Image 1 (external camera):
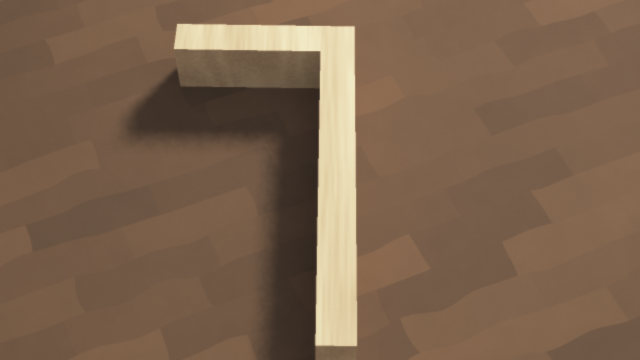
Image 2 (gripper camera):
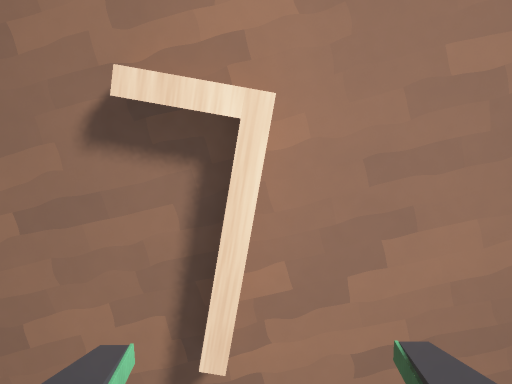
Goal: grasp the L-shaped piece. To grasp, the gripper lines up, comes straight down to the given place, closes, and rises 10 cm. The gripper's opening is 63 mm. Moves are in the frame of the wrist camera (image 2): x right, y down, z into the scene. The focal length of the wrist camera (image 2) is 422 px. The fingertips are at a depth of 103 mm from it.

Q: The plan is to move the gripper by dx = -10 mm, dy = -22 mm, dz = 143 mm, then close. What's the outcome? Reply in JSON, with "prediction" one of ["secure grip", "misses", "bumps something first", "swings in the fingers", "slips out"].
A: {"prediction": "secure grip"}
